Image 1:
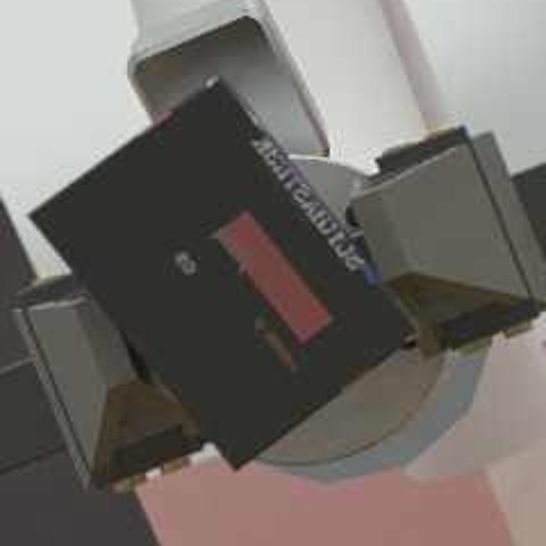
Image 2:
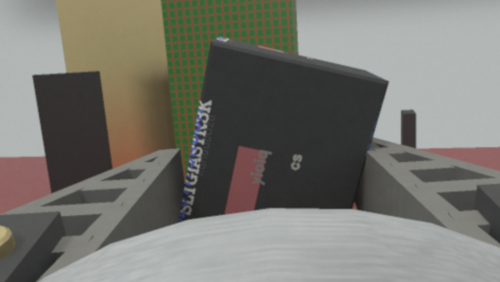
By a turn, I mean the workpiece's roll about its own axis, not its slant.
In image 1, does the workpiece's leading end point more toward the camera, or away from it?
Toward
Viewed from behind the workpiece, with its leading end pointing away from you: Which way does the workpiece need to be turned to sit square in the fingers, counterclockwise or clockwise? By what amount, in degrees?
Counterclockwise, 16°
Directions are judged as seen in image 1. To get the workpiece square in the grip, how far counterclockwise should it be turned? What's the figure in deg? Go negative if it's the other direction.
-16
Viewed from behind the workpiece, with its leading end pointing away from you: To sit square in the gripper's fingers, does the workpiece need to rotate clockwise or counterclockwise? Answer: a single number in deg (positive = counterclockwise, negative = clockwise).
16
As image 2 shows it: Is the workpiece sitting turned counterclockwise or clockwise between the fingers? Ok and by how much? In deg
Clockwise, 16°
